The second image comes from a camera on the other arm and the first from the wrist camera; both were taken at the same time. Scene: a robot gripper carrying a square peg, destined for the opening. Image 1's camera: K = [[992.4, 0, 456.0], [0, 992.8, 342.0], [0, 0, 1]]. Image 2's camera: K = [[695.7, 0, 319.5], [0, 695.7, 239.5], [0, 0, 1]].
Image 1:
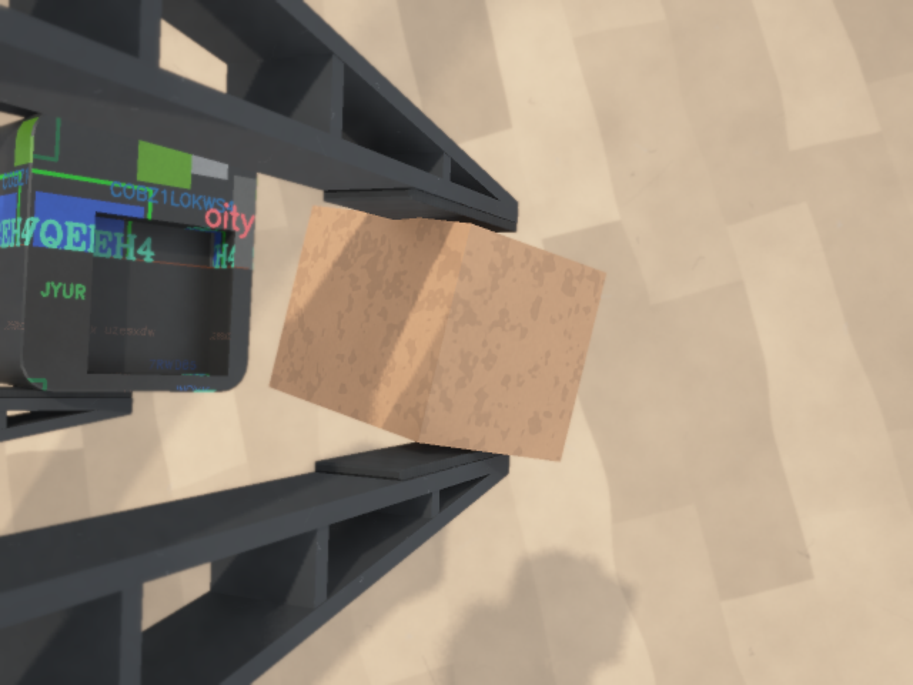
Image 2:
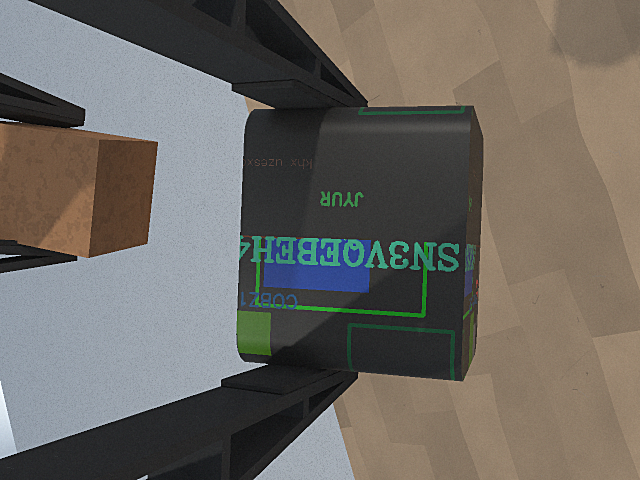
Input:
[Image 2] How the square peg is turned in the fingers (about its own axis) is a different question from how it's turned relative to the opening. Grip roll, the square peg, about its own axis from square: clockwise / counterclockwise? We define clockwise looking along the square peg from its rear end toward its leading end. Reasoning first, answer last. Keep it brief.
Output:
Across its leading end, its midline runs from (120, 250) to (131, 140)
Square in the fingers, that would run from (115, 250) to (135, 141)
So it's rolled about 9° clockwise
Final answer: clockwise
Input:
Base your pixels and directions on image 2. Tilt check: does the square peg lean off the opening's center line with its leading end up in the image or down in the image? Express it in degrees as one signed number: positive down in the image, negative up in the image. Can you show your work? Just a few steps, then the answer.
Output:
Leading end at (125, 196)
30 mm back along its center line: (34, 179)
If it were straight, that would be at (35, 194)
The difference has a component of 14.5 px up in the image
At about 3.4 px/mm, that's 14.5 / 3.4 = 4.3 mm
Its rear end leans asin(4.3 / 30) = 8° that way, so its leading end points down in the image
Final answer: 8
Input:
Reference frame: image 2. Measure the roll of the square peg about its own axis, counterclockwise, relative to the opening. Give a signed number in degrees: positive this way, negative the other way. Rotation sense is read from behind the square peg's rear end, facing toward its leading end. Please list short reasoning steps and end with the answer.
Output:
Across its leading end, its midline runs from (120, 250) to (131, 140)
Matched to the opening, that would run from (116, 250) to (134, 141)
So it's rolled about 7° clockwise
Final answer: -7
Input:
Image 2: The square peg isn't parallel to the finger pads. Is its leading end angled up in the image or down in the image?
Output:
down
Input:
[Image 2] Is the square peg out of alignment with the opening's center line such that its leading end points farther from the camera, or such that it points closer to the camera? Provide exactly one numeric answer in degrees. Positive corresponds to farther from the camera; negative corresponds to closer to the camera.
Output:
2
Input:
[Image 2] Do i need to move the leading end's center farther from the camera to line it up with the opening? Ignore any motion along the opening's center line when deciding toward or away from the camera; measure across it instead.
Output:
no
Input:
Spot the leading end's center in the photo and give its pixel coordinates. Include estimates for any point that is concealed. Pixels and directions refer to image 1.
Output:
(362, 313)
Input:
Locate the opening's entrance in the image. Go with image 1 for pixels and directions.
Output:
(165, 298)
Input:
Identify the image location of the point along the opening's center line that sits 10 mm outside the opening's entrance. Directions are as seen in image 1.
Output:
(190, 298)
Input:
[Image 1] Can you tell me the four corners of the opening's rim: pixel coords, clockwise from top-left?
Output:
(95, 211), (235, 230), (228, 376), (87, 373)
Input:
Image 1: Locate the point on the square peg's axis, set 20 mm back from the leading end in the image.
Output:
(435, 331)
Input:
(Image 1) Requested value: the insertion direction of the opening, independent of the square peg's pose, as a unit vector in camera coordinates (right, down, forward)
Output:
[-0.71, -0.03, 0.71]
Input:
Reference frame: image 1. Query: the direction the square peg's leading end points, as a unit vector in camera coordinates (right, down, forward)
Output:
[-0.67, -0.16, 0.73]
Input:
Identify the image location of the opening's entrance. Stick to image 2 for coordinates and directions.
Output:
(286, 206)
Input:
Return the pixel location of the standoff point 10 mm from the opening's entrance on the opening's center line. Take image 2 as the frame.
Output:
(248, 205)
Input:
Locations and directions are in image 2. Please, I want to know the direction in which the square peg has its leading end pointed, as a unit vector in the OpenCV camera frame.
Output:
[0.96, 0.18, -0.24]
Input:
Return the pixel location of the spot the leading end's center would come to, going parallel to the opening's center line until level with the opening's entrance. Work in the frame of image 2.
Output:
(299, 199)
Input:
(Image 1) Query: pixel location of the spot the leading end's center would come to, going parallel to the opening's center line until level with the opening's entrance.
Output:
(209, 312)
